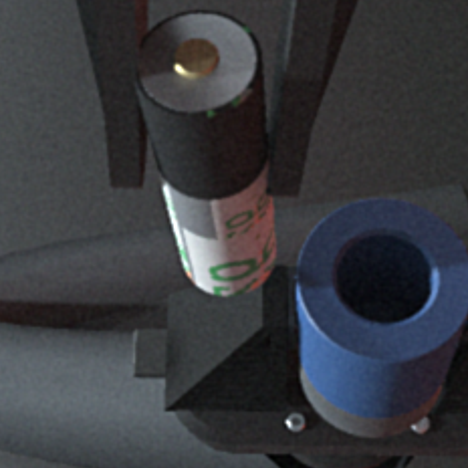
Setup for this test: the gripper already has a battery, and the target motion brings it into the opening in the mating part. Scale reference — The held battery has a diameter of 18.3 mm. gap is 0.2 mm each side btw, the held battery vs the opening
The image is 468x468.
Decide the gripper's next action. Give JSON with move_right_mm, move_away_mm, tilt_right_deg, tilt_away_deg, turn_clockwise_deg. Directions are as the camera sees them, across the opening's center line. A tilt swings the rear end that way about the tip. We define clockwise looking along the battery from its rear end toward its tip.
{"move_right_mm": 30.2, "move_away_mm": -3.7, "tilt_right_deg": 0, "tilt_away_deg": 0, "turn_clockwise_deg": 0}
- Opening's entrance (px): [385, 276]
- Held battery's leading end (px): [229, 253]
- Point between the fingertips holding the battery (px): [205, 172]
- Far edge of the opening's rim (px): [382, 232]
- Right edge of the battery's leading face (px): [276, 252]
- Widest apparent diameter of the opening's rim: 98 px
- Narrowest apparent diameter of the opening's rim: 88 px
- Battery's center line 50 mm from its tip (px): [206, 117]
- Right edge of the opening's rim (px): [433, 276]
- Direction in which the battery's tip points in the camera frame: [0.07, 0.49, 0.87]
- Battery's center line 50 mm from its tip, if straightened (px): [205, 117]
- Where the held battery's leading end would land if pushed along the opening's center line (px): [230, 260]
